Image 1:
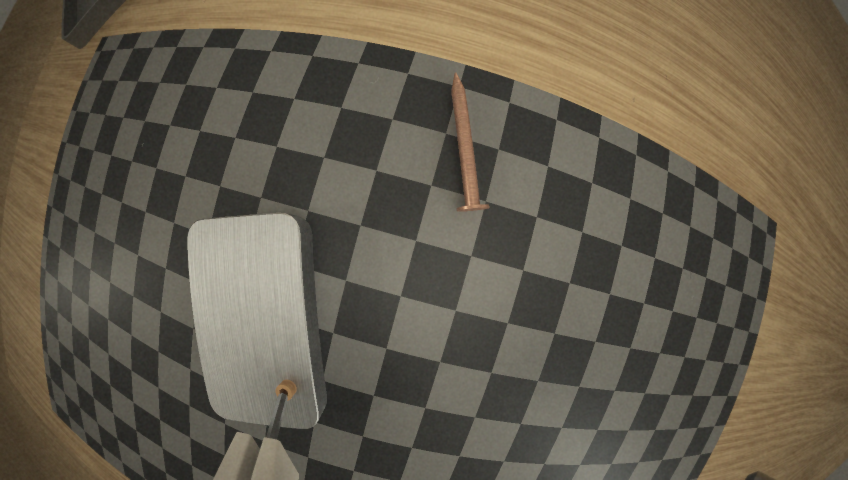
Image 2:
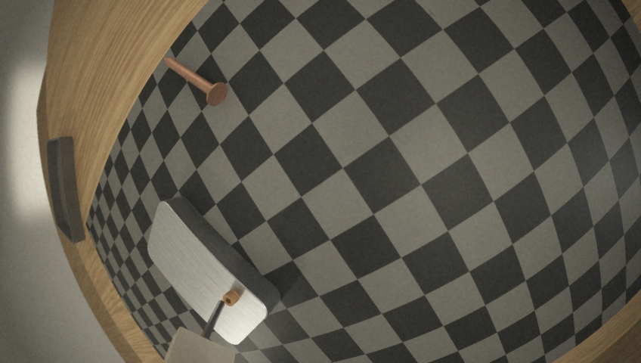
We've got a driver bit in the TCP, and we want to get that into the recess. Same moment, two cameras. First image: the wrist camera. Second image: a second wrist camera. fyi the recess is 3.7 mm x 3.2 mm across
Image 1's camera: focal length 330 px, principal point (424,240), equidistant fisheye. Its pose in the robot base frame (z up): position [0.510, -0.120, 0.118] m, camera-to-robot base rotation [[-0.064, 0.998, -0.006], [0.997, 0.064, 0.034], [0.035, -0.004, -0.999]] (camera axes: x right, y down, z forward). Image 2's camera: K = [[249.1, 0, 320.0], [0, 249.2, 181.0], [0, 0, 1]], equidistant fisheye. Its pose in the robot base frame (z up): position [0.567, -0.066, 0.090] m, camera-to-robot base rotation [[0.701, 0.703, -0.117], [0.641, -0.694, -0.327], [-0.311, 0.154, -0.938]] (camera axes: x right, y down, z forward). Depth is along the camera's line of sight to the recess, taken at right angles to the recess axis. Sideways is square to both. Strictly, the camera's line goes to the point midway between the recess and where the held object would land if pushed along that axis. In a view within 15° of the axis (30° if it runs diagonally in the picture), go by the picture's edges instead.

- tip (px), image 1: (283,396)
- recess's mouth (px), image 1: (283,393)
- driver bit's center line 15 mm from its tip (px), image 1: (274,429)
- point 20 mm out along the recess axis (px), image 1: (260,420)
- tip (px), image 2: (221,302)
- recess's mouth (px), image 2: (227,300)
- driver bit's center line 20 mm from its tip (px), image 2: (205,335)
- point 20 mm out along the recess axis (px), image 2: (199,324)
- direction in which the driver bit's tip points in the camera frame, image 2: [0.01, -0.27, 0.96]
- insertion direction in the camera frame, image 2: [0.31, -0.15, 0.94]
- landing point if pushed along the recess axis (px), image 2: (227,297)
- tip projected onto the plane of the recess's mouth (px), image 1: (287,390)
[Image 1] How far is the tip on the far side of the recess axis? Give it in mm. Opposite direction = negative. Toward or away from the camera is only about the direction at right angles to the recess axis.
-2
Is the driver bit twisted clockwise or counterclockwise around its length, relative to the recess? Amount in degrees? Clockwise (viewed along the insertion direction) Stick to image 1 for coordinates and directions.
Unclear from this view: somewhere between 12.0 degrees clockwise and 20.0 degrees counterclockwise. I'd look again from closer, or from another side.
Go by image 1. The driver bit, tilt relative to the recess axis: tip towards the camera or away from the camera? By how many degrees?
towards, 9.6 degrees
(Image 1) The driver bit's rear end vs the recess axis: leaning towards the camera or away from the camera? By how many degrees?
away, 9.6 degrees
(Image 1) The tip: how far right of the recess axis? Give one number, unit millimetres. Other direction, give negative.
+1
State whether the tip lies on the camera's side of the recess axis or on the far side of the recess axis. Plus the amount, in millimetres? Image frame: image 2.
camera's side, 2 mm
